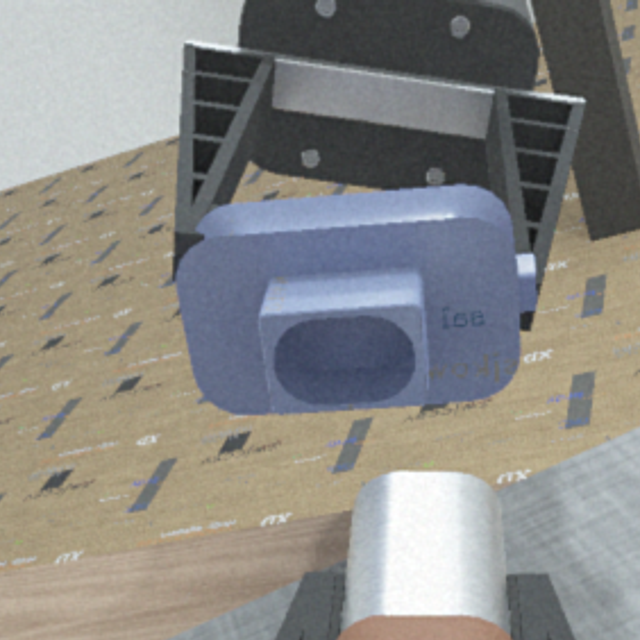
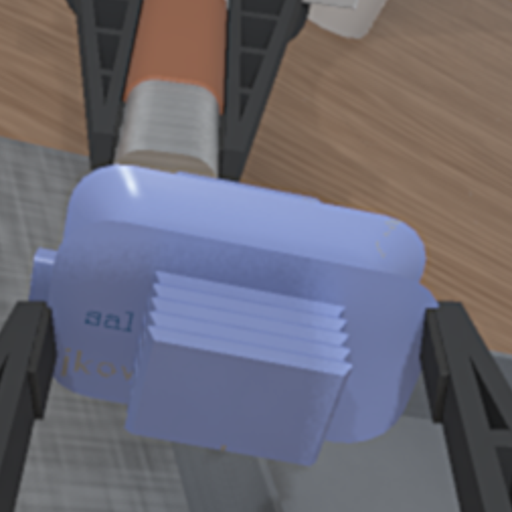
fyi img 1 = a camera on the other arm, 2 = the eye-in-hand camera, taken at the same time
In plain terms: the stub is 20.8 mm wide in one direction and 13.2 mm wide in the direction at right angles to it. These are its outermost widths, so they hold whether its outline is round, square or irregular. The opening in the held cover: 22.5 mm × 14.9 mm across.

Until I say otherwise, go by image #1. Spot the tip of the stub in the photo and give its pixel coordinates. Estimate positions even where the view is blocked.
(426, 513)

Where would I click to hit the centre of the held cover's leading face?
(344, 361)

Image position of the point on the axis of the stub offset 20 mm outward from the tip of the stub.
(427, 442)

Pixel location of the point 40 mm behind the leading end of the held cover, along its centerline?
(358, 265)

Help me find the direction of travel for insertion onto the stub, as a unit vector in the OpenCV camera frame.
[-0.05, 0.57, -0.82]

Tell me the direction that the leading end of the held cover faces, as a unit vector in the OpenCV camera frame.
[-0.05, 0.57, -0.82]

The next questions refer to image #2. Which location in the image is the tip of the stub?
(164, 181)

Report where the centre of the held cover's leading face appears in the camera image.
(236, 228)

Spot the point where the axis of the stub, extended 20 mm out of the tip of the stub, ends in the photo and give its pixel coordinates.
(157, 236)

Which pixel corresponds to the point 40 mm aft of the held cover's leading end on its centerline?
(235, 380)

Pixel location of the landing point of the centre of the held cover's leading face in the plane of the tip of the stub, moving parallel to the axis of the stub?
(237, 148)

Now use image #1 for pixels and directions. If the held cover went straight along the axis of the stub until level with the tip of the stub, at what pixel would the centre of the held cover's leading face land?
(330, 455)

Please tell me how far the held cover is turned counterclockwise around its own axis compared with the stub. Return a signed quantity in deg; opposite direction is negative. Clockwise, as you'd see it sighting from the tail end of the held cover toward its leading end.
-4

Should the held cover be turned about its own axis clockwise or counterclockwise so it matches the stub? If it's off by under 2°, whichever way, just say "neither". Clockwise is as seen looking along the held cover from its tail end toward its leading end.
counterclockwise

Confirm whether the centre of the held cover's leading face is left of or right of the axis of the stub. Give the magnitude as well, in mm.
left, 13.9 mm

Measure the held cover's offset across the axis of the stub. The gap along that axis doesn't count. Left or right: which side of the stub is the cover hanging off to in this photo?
left

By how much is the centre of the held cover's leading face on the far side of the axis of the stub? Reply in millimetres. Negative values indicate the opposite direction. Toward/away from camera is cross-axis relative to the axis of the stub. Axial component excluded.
-8.2

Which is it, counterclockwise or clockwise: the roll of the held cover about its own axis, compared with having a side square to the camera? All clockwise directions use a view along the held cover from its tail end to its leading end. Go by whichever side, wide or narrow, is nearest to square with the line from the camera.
clockwise

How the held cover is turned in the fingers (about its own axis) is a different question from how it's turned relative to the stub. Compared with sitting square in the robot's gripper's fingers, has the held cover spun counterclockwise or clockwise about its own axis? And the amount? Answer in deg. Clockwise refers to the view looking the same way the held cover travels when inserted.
clockwise, 13°
